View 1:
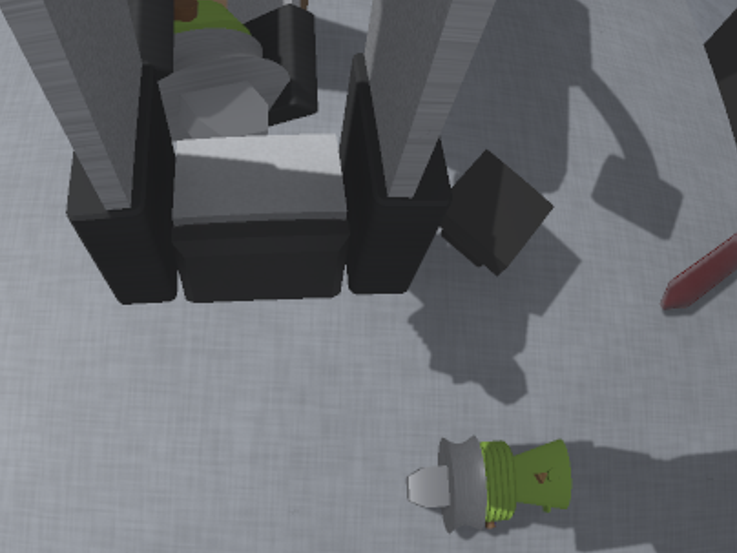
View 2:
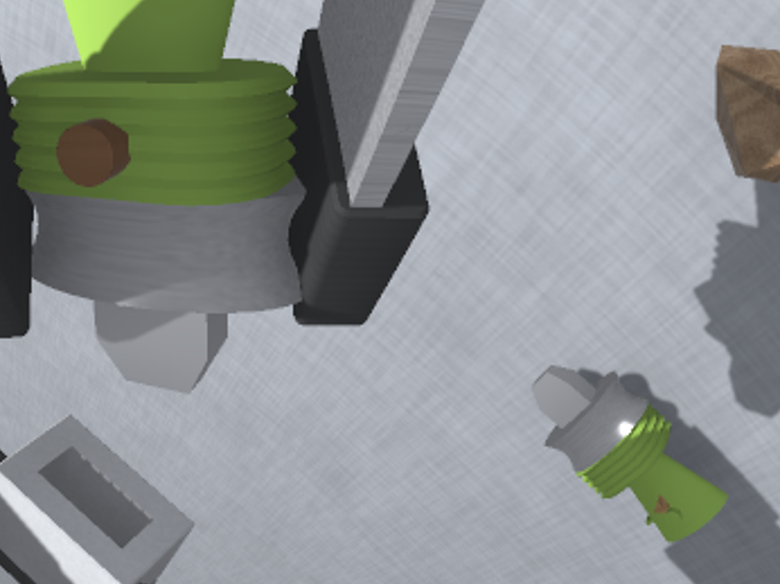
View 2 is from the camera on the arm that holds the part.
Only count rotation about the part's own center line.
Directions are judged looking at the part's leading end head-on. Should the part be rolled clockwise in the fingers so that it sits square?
Yes
